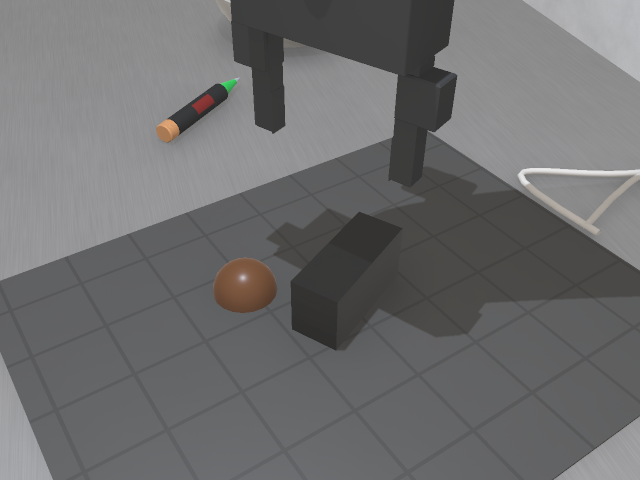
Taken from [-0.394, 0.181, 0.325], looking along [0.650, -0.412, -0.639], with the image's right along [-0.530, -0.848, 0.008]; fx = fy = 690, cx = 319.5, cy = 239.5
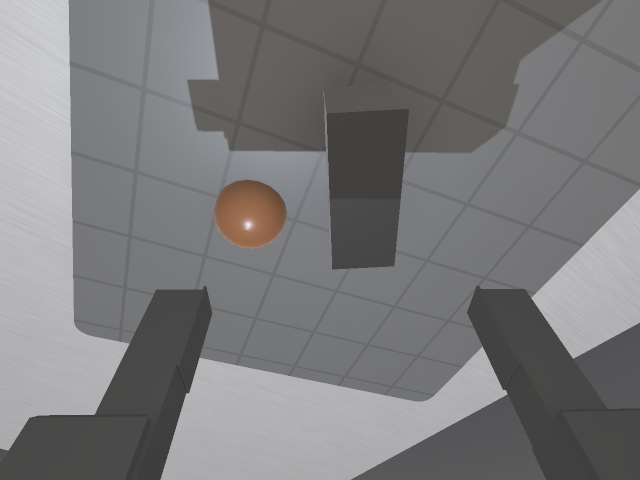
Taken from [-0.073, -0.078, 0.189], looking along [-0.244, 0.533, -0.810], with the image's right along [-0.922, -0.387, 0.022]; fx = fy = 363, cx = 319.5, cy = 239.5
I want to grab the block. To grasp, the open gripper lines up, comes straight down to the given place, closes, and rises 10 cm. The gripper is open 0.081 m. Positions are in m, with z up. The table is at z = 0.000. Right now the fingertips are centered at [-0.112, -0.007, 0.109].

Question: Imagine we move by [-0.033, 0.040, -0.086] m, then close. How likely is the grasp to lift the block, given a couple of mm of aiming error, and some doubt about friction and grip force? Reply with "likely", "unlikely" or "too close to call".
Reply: too close to call

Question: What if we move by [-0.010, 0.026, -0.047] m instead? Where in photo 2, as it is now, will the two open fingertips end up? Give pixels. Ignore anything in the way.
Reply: [242, 268] and [418, 268]

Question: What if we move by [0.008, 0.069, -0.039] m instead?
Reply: [180, 332] and [345, 331]
